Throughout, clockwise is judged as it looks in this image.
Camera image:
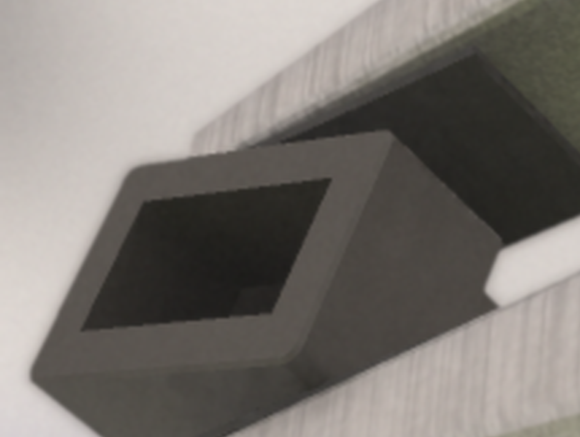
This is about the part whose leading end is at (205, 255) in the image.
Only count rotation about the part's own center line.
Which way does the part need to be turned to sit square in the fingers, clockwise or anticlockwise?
Anticlockwise
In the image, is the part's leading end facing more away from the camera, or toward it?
Toward
